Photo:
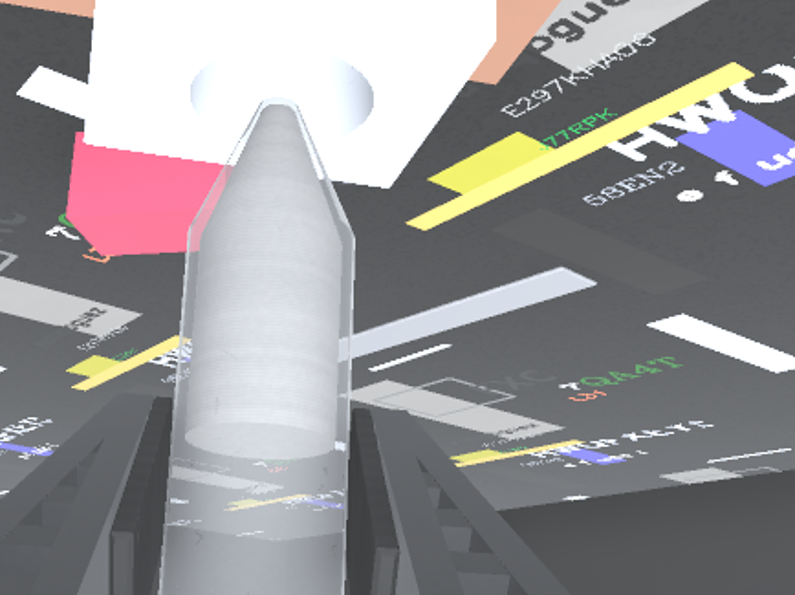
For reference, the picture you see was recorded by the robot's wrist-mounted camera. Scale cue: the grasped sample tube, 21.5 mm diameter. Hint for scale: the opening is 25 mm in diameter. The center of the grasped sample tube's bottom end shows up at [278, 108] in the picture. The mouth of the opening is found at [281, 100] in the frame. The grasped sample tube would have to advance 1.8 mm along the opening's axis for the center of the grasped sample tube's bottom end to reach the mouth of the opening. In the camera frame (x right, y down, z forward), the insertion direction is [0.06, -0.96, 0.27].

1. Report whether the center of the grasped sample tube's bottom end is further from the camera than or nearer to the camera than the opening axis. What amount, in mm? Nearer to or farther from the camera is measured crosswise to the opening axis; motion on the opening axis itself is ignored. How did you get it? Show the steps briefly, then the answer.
Tip at [278, 108], opening at [281, 100]
Gap along the axis ≈ 1.8 mm
Pushed straight in, it lands at [279, 96]
Its miss has a component of 4.0 px nearer to the camera
Scale that way ≈ 4.09 px/mm
Offset = 4.0 / 4.09 = 1.0 mm
Final answer: Nearer, 1.0 mm
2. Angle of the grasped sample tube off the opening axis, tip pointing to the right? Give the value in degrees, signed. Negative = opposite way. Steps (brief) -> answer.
Tip at [278, 108]
50 mm back along its center line: [258, 474]
If it were straight, that would be at [257, 475]
The difference has a component of 0.4 px to the right
At about 8.33 px/mm, that's 0.4 / 8.33 = 0.0 mm
Its tail end leans asin(0.0 / 50) = 0° that way
Final answer: 0
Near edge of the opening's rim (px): [284, 45]
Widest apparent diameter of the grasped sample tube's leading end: 40 px
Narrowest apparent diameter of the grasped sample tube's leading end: 22 px
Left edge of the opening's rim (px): [189, 96]
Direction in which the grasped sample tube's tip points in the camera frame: [0.06, -0.96, 0.28]
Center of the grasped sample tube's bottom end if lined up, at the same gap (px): [280, 112]
